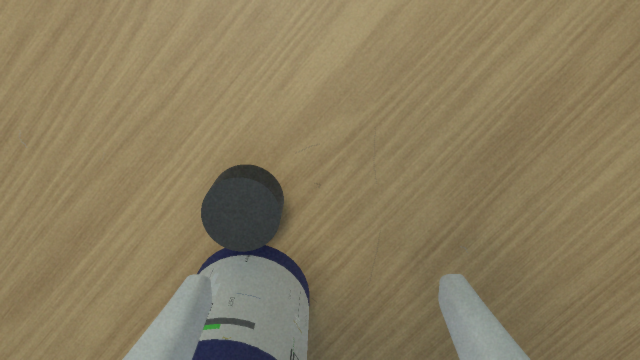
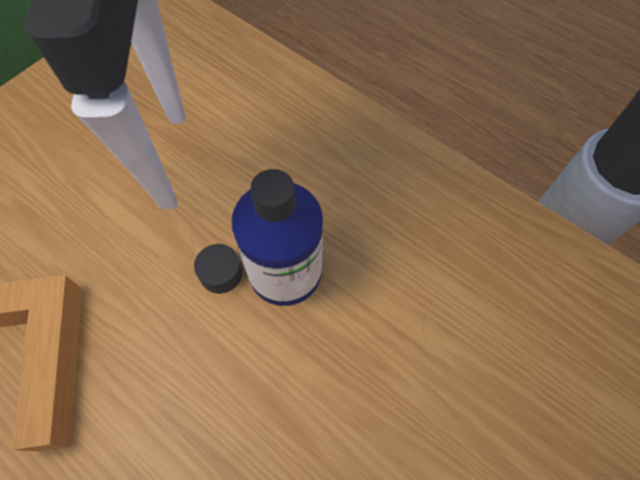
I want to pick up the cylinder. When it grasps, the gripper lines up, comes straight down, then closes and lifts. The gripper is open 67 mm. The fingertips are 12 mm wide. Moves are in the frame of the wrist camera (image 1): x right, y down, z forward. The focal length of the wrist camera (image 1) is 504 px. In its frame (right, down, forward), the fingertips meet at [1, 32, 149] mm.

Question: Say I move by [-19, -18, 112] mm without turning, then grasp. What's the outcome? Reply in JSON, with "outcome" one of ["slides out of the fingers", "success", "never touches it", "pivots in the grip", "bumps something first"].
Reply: {"outcome": "bumps something first"}

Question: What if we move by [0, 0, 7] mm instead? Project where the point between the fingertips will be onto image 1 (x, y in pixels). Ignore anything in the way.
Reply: [324, 285]

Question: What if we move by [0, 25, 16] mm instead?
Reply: [324, 355]

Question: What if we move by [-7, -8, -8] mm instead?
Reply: [301, 266]

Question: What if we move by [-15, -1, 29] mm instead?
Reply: [282, 269]

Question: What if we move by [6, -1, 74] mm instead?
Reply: [337, 252]

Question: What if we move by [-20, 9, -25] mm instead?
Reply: [243, 347]

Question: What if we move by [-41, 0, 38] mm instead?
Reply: [214, 267]
